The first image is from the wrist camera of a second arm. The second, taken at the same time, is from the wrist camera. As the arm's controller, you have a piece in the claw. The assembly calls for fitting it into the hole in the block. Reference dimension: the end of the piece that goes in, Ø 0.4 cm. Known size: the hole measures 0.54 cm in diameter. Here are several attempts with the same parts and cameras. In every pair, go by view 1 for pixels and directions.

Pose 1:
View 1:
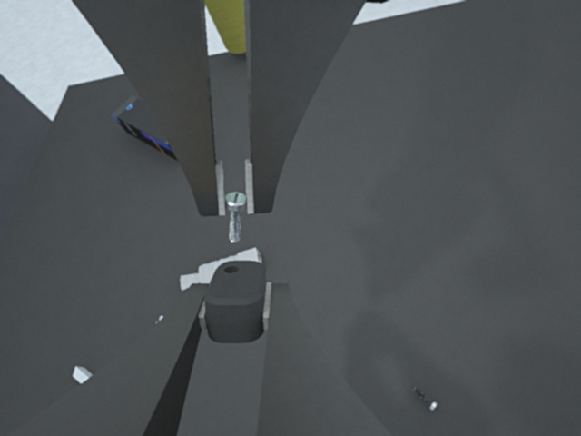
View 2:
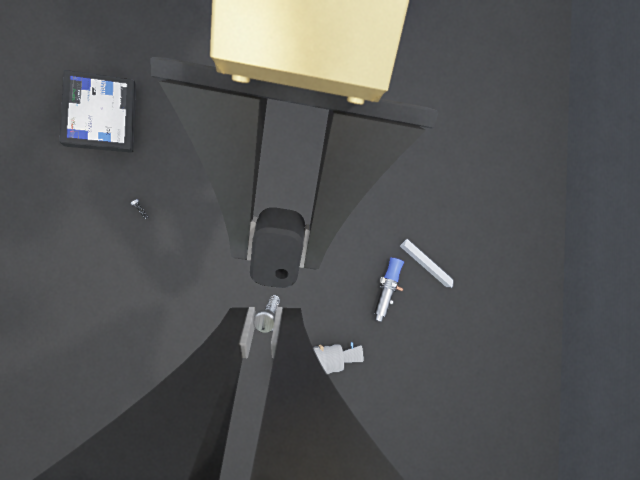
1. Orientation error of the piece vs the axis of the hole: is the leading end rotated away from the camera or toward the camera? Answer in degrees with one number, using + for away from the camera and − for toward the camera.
20
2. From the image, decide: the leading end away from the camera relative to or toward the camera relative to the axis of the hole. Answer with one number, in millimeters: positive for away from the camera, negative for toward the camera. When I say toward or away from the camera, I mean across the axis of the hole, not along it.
3.6

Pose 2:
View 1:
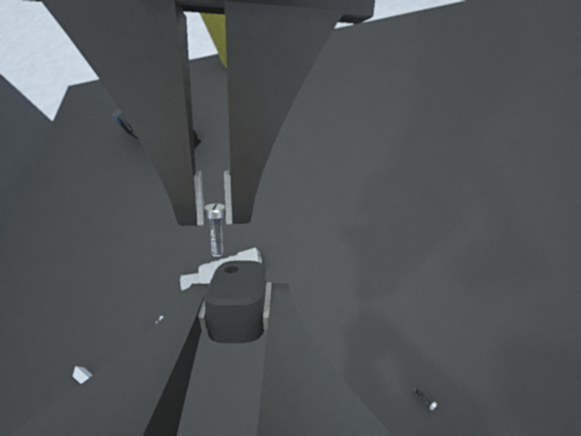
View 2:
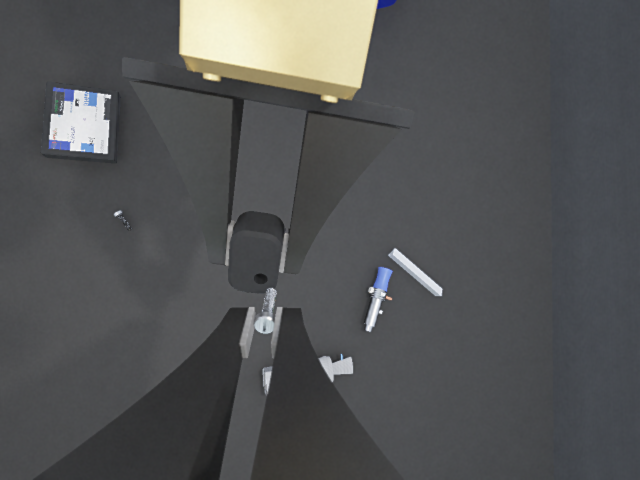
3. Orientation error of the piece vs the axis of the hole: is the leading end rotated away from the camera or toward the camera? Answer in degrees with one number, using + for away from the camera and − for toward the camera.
3
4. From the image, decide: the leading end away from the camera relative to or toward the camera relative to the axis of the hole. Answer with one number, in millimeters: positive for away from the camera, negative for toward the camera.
1.7

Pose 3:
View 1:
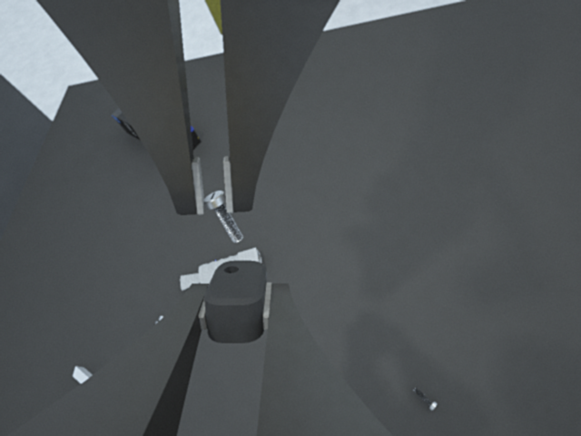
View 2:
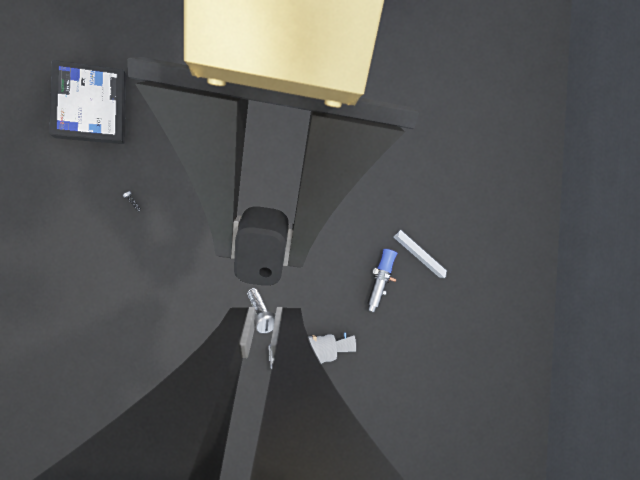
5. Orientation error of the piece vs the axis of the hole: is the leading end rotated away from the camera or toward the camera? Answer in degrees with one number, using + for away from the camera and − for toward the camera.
4
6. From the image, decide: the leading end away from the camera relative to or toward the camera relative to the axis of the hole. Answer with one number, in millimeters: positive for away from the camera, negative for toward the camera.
-1.3

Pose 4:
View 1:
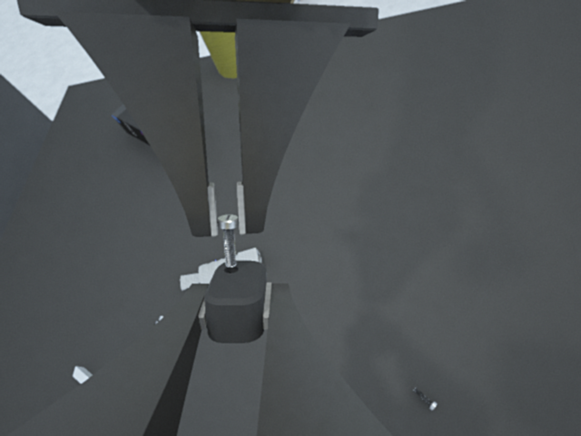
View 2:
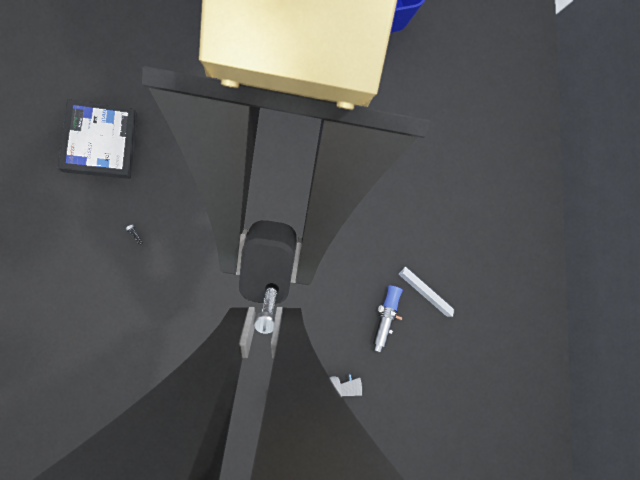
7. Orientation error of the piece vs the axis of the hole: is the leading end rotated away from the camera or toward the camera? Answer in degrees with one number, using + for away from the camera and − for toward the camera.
0
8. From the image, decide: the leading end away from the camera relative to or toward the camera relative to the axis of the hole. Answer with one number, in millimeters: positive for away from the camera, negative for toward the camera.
0.0

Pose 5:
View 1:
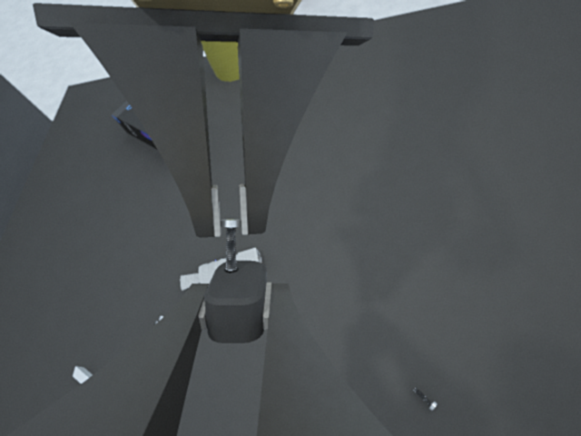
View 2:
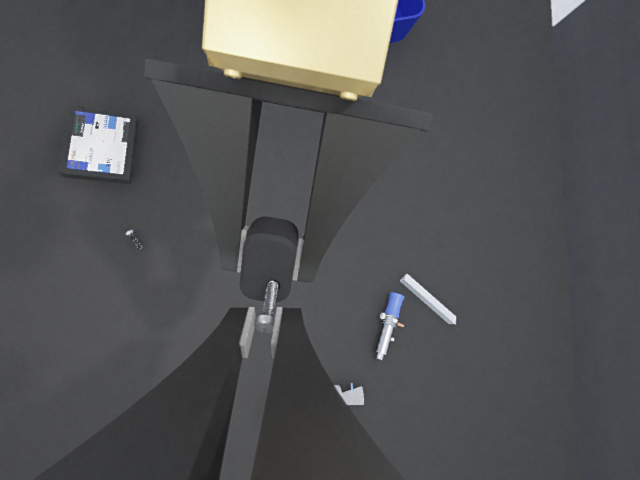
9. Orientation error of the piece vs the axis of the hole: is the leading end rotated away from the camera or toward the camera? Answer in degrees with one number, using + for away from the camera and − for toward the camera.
-19
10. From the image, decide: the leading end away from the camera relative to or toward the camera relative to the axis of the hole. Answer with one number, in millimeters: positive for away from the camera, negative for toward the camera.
-1.3

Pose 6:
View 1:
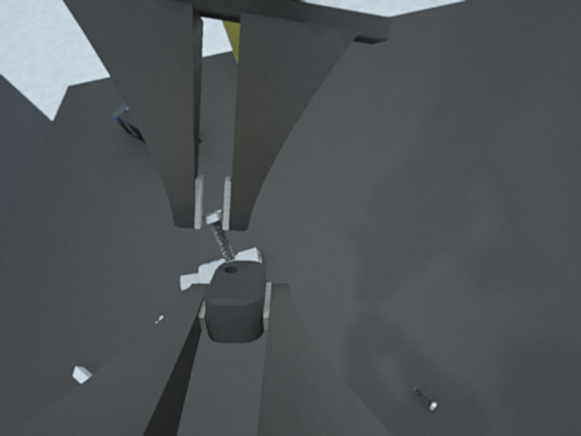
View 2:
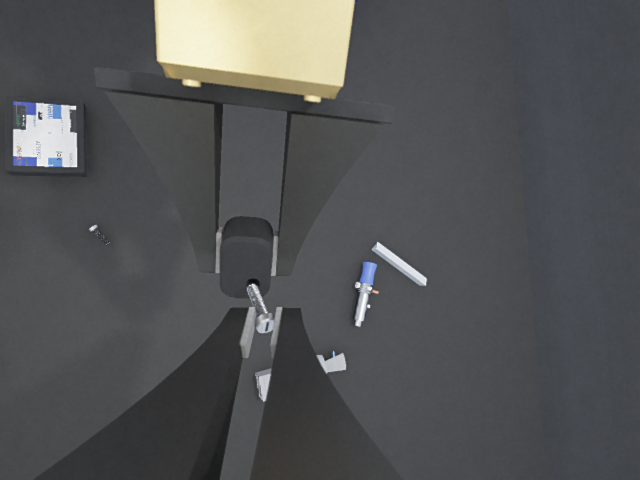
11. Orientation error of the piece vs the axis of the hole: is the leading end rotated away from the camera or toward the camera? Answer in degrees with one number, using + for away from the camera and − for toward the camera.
-11
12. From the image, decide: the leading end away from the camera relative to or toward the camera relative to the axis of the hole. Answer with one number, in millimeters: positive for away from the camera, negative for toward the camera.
-2.3
